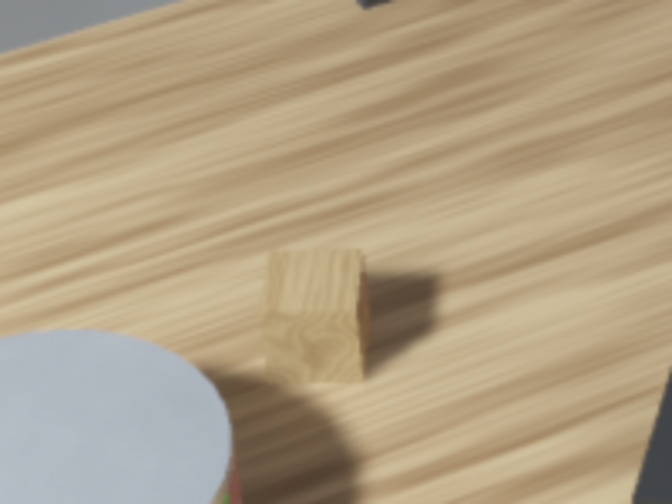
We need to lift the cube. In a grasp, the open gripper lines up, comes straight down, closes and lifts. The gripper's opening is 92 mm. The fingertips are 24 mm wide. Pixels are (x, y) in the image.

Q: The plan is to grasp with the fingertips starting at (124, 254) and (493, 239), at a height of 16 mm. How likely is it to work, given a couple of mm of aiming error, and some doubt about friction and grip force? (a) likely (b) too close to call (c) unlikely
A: b
